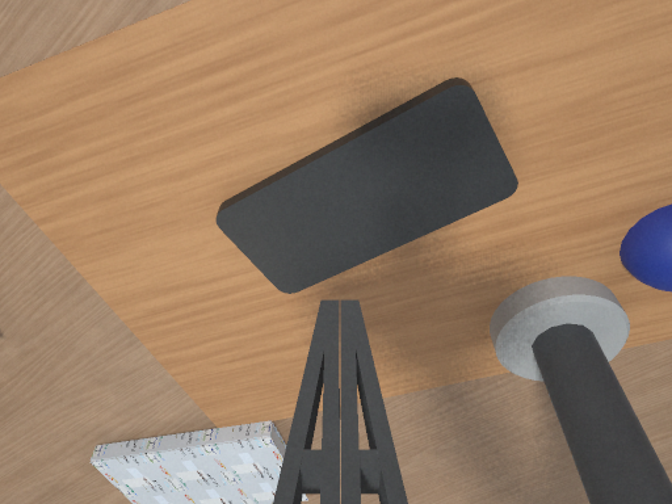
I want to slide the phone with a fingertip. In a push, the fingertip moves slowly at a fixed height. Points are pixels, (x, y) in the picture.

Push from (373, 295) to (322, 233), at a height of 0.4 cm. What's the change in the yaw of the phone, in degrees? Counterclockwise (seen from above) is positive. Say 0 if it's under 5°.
-18
